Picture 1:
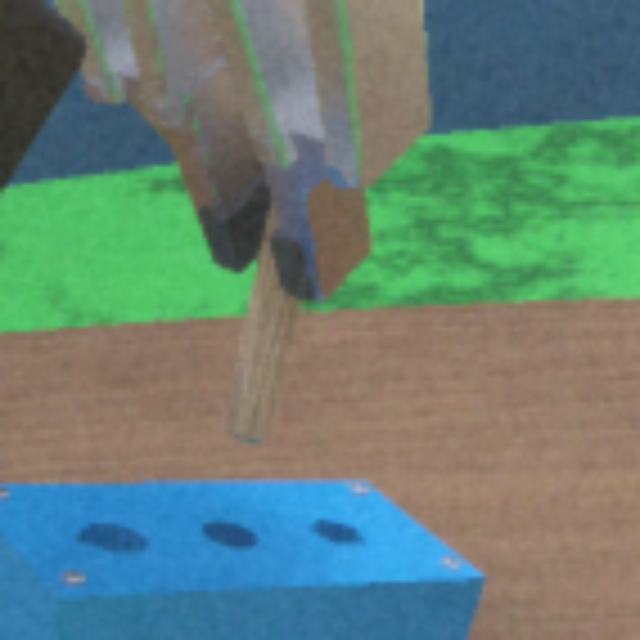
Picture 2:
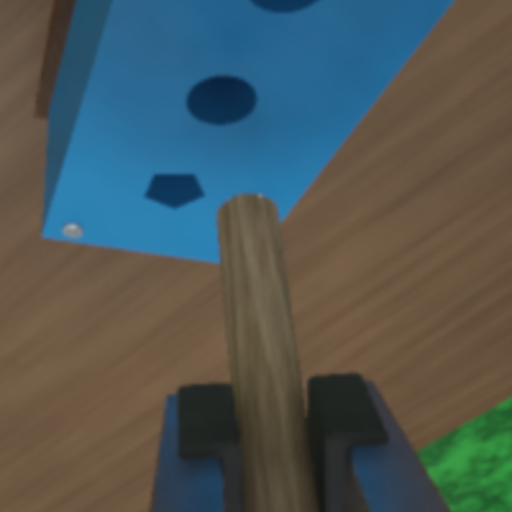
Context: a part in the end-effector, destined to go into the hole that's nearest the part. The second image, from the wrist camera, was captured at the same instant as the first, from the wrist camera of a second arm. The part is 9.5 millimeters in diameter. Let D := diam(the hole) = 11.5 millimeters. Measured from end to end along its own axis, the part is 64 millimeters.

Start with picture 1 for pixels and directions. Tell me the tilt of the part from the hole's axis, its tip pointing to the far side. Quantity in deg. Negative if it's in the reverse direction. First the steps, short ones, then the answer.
If it were straight, the part would be seen about 70° from end-on
It's seen about 70° from end-on
Its tail end leans 70 - 70 = 0°
Final answer: 0

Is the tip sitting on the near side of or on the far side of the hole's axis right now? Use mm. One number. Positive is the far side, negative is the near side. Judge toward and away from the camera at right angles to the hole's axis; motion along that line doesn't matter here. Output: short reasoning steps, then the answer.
Picture 1: tip at [246, 435], hole at [230, 534]
Picture 2: tip at [246, 206], hole at [221, 101]
Let g be the gap along the axis, d the offset away from picture 1's camera, and s the offset to the right in picture 1
s ≈ -1.6 mm
In picture 1 it looks 19.1 mm out along the axis: 0.92 g + 0.39 d = 19.1
In picture 2 it looks 2.6 mm across the axis (right is positive): 0.53 d - 0.85 s = 2.6
Solving: g = 19.8 mm, d = 2.3 mm
Final answer: 2.3

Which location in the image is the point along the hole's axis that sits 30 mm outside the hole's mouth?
[266, 391]

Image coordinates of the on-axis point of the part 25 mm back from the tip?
[273, 312]

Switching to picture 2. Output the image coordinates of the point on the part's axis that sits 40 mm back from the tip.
[274, 459]

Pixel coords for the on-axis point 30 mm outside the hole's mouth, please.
[232, 261]

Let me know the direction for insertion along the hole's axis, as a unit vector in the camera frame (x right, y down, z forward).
[-0.04, -0.90, 0.43]

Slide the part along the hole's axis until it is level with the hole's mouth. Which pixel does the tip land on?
[238, 105]

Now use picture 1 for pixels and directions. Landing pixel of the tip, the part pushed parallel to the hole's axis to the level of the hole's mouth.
[223, 528]

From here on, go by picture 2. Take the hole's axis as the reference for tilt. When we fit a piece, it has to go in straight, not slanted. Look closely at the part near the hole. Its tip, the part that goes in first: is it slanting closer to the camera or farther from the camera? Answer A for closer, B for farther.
B

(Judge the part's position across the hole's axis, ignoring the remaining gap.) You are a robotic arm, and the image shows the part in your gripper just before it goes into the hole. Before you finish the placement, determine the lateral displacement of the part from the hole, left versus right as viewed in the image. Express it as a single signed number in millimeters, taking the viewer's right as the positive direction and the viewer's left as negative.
+2.6 mm

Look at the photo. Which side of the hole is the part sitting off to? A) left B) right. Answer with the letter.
B
